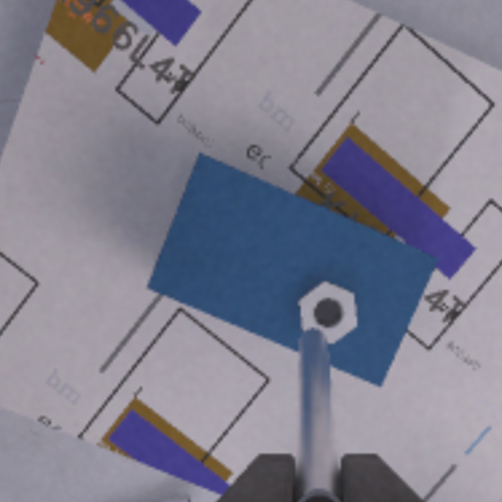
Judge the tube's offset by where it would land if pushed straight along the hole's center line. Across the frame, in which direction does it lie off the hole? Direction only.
left
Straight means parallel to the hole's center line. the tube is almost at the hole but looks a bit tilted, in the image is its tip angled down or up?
its tip is angled up.
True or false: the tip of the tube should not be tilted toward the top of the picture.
True
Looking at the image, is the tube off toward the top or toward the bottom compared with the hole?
It's off toward the bottom of the image.
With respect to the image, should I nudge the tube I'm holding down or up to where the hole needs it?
up
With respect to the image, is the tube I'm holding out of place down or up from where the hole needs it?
down
